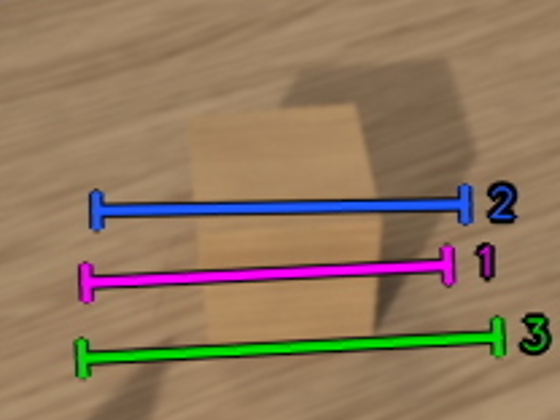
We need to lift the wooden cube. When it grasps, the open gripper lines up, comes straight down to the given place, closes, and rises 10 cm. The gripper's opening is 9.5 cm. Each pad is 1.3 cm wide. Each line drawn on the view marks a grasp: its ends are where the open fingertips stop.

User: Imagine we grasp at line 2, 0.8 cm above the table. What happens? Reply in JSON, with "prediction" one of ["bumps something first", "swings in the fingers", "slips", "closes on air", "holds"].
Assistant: {"prediction": "holds"}
